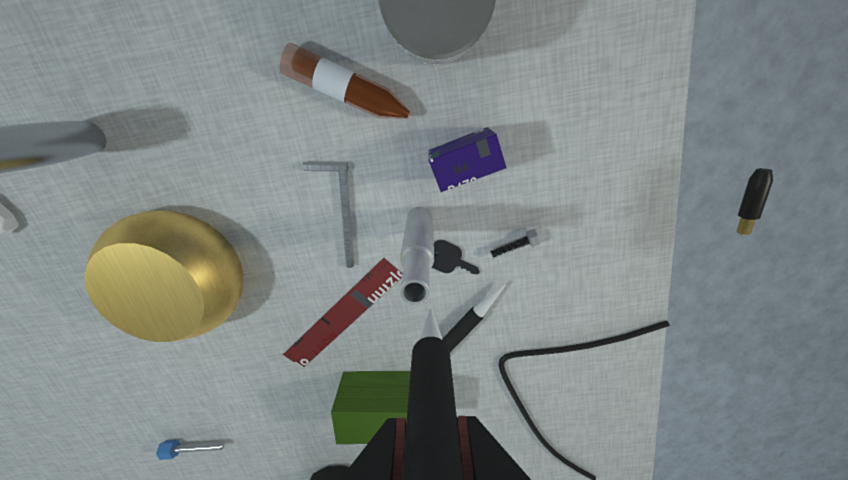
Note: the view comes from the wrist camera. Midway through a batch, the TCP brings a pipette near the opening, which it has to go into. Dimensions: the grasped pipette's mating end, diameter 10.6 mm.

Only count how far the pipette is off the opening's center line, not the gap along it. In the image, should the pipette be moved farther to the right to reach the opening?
No
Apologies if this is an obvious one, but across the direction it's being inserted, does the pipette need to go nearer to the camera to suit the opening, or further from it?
further
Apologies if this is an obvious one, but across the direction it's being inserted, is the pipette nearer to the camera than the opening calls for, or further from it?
nearer
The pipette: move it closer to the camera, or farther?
Farther
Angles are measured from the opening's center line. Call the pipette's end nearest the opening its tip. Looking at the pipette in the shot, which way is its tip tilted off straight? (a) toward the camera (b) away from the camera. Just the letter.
b
